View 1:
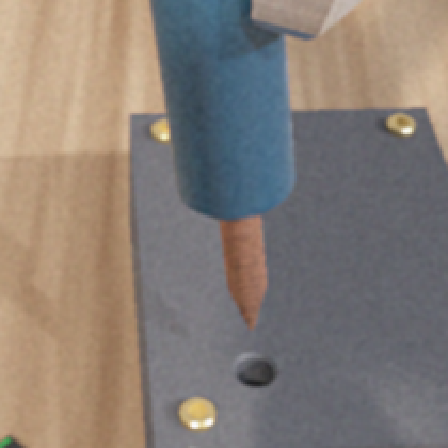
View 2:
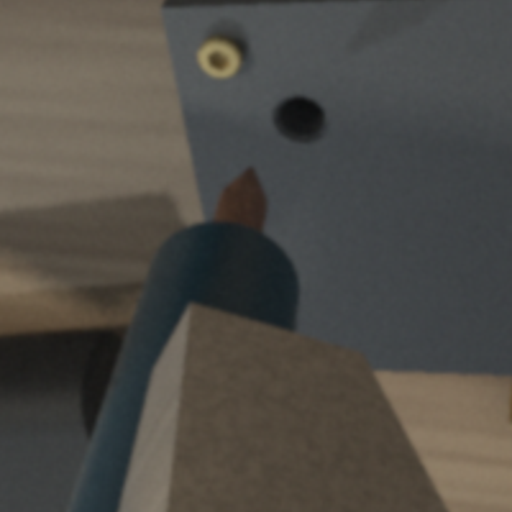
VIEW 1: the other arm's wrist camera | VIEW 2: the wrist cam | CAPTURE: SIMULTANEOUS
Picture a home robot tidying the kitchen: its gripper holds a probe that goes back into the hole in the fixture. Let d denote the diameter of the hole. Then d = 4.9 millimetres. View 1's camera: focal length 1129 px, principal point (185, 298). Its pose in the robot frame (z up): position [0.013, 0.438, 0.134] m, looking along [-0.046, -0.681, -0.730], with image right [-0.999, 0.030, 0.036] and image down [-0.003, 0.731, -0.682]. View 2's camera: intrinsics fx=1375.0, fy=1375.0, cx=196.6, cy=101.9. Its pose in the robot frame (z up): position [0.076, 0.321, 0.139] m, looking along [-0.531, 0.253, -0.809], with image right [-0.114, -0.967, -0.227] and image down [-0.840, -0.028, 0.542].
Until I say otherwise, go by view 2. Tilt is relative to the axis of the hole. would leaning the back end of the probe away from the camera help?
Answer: yes
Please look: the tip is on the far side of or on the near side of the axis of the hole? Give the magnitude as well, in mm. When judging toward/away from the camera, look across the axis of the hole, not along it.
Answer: 0.5 mm to the near side
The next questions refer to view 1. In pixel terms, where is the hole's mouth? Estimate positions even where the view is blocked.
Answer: (255, 369)
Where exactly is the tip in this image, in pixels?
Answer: (251, 327)
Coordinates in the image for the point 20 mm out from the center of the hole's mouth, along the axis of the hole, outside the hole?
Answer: (269, 259)
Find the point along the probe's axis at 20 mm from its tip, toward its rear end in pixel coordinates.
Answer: (236, 192)
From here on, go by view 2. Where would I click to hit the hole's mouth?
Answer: (301, 119)
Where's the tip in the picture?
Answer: (251, 169)
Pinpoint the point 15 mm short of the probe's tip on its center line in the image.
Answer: (232, 248)
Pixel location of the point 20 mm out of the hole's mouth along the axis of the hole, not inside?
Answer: (264, 240)
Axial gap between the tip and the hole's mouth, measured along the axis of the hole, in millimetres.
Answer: 11.3 mm
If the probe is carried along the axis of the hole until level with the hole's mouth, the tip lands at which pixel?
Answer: (272, 105)
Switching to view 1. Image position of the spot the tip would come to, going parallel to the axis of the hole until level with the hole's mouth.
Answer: (244, 387)
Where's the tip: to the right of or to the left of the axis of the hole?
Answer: left
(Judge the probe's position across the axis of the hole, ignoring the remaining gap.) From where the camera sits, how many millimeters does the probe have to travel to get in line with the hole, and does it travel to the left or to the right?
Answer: 1.1 mm, to the right
